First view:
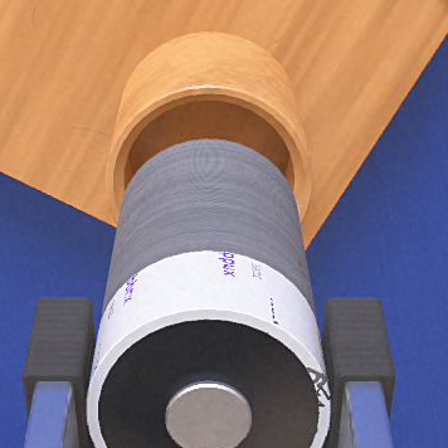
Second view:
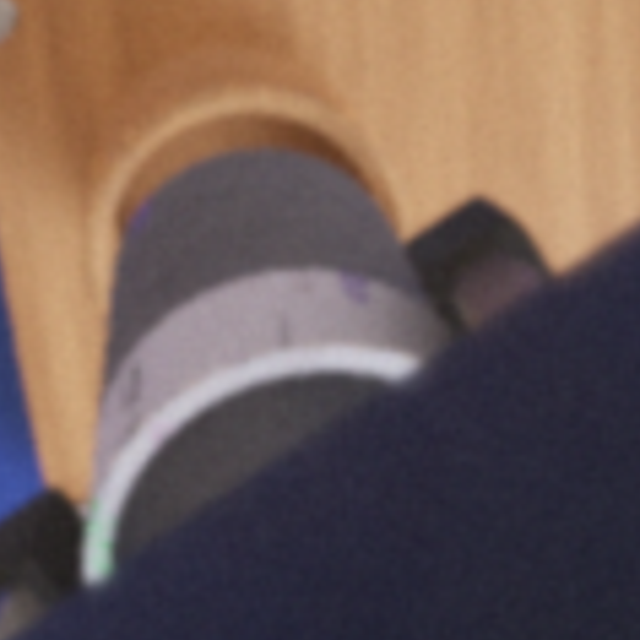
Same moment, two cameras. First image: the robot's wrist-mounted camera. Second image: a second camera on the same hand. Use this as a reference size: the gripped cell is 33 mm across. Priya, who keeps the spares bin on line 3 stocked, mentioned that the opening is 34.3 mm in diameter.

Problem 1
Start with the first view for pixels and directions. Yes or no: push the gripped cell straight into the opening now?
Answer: Yes. It's lined up and straight, so slide it straight in.

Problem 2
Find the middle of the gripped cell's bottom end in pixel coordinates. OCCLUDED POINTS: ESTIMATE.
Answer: (208, 221)

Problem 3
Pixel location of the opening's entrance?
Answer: (209, 185)

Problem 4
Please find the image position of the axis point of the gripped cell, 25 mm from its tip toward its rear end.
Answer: (208, 286)

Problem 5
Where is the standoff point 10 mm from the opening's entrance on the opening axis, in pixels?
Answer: (209, 206)

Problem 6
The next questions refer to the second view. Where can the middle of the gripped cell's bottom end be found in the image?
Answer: (258, 291)

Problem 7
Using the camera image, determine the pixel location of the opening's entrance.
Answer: (248, 250)

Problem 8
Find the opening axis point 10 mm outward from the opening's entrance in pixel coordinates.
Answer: (254, 274)

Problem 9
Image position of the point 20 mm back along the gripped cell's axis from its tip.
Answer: (273, 355)

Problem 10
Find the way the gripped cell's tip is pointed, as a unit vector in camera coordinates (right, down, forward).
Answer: [-0.10, -0.45, 0.88]

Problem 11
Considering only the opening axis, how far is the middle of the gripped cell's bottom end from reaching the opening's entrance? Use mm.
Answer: 16.5 mm

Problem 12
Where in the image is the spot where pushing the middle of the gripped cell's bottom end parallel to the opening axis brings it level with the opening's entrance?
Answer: (248, 249)

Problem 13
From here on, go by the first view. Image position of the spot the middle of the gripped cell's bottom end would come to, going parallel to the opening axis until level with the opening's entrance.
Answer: (208, 186)

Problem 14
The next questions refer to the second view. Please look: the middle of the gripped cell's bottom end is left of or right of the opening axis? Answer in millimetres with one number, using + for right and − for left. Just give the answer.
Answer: 0.0
